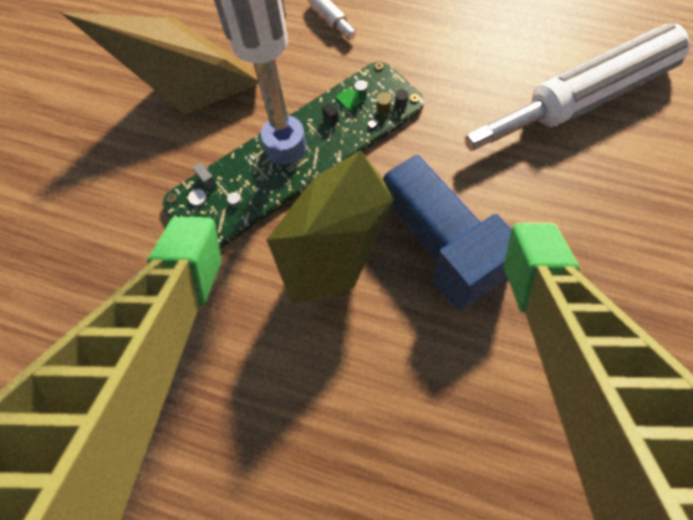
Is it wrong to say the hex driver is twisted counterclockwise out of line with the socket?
No

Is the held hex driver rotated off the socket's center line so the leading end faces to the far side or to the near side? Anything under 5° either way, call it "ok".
ok

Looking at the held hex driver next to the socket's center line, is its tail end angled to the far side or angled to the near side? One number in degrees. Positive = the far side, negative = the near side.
+1

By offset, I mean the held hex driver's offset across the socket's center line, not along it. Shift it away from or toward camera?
Away
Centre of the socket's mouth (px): (282, 132)
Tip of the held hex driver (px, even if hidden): (279, 123)
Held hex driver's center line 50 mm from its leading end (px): (254, 21)
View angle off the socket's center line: 40°
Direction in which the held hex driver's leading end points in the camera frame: [0.03, 0.41, 0.91]
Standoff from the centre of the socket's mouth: 7.4 mm
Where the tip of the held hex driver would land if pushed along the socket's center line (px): (282, 134)
